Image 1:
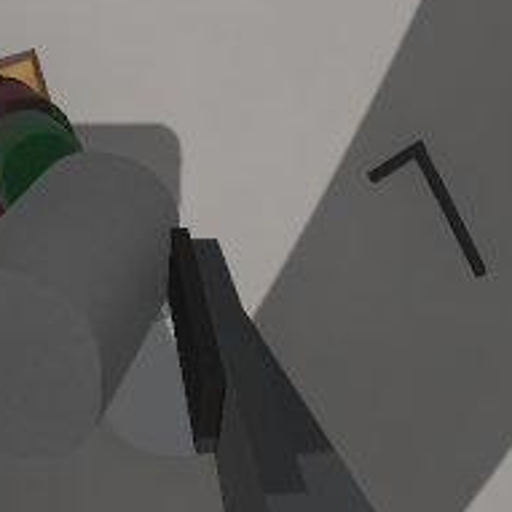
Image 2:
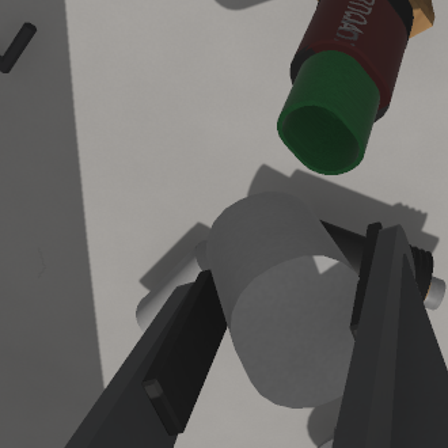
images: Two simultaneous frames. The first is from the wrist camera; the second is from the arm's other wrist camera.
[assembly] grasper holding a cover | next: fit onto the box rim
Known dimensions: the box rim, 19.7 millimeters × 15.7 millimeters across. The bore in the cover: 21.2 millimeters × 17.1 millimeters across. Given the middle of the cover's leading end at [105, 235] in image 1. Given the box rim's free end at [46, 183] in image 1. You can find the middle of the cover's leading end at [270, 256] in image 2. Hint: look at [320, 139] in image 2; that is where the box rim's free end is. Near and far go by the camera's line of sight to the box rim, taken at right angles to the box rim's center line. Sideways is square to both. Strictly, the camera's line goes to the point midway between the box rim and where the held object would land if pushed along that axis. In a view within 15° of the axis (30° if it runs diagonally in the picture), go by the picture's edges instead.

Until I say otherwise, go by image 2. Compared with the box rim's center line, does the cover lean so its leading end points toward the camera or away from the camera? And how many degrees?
31° away
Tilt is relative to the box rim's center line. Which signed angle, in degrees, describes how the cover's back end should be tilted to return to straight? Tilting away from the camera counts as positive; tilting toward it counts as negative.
+31°
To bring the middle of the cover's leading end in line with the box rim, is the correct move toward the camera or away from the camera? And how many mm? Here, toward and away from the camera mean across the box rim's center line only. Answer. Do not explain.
1.2 mm toward
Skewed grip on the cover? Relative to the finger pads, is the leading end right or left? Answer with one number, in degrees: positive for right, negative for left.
-21
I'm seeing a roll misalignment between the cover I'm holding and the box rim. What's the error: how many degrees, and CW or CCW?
18° CW
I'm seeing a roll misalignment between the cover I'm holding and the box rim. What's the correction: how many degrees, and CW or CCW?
18° CCW
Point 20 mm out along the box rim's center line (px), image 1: [70, 211]
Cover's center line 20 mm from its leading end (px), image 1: [51, 311]
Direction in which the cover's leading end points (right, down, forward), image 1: [0.37, -0.34, 0.86]
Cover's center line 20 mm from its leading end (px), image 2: [292, 300]
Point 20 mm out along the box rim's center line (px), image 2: [298, 201]
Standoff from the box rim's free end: 34.7 mm
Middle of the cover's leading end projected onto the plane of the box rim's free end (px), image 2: [313, 141]
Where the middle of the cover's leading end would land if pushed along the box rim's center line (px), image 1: [57, 182]
